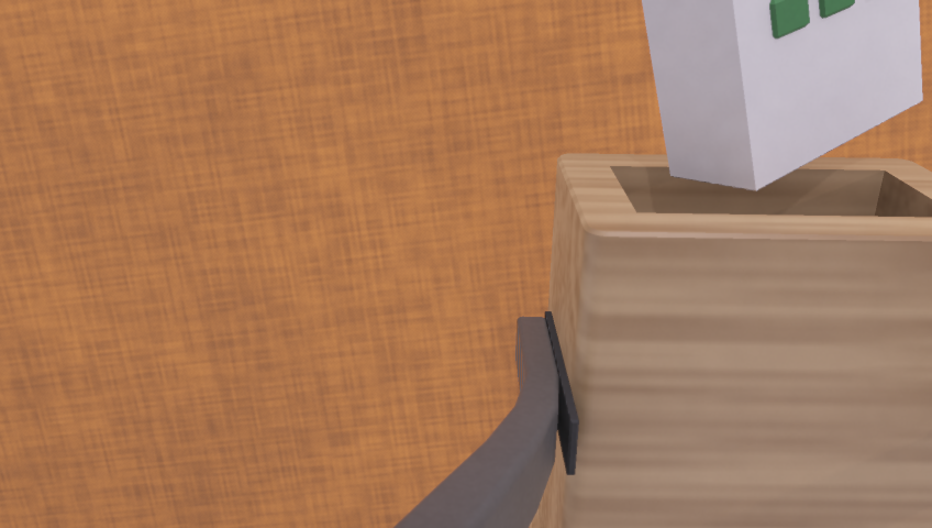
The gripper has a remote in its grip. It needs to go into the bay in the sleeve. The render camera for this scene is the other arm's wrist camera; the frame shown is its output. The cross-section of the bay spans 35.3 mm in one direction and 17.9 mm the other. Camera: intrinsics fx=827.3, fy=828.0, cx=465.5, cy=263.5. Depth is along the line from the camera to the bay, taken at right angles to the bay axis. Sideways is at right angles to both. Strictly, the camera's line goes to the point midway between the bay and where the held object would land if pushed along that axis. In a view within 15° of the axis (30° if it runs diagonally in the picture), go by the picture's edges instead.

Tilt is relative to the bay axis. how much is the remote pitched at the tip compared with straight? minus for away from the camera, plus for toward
-6°
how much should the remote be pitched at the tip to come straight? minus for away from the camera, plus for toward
+6°
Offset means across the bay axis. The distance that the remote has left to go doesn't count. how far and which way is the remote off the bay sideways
2.0 mm right
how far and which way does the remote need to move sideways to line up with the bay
2.0 mm left
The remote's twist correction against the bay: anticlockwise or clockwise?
The twist correction is clockwise.
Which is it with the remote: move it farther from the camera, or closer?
Move it closer to the camera, 6.5 mm.
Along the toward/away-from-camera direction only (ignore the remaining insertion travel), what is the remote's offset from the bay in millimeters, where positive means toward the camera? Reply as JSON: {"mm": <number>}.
{"mm": -6.5}
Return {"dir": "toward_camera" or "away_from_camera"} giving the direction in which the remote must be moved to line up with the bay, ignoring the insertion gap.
{"dir": "toward_camera"}
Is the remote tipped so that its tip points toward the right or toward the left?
Its tip points toward the right.
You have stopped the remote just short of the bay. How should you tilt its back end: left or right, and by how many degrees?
Right, 14°
